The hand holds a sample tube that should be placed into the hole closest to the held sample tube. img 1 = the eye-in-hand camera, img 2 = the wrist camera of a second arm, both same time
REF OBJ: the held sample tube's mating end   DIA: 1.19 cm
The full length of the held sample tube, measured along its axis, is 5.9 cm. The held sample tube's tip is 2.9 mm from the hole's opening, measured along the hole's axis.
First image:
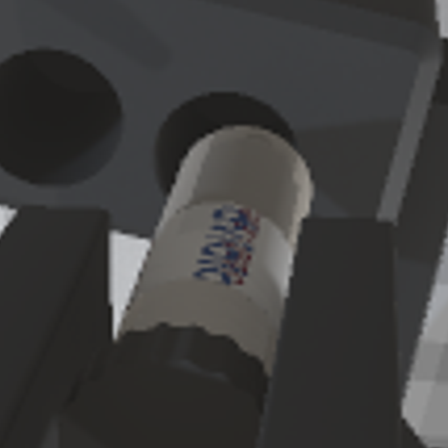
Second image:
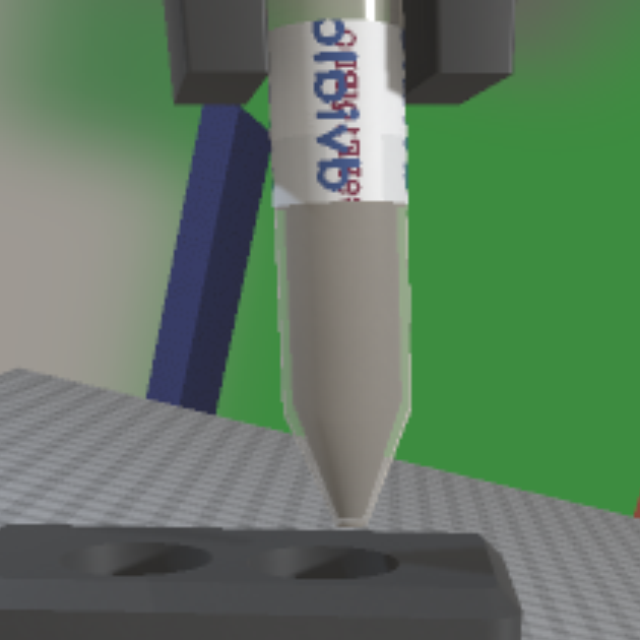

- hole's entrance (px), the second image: (323, 562)

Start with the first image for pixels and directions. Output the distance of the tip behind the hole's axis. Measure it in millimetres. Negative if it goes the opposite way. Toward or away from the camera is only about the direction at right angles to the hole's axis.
-3.0

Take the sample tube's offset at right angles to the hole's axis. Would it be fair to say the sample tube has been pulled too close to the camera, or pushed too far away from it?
pulled
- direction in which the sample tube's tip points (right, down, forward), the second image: [0.03, 0.97, 0.22]
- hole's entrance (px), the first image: (226, 160)
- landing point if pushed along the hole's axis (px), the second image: (350, 555)
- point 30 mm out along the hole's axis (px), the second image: (326, 224)

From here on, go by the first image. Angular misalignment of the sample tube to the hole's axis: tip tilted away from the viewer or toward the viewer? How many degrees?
1.9° away
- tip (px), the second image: (351, 524)
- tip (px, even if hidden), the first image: (256, 147)
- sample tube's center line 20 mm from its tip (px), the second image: (344, 307)
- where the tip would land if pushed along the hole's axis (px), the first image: (258, 136)

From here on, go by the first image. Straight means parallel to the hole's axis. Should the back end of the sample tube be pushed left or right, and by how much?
Right, 2.6°
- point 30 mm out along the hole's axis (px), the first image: (198, 304)
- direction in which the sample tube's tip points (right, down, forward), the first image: [0.04, -0.32, 0.95]
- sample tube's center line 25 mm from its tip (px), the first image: (226, 253)

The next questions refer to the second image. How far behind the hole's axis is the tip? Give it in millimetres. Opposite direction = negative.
+3.1
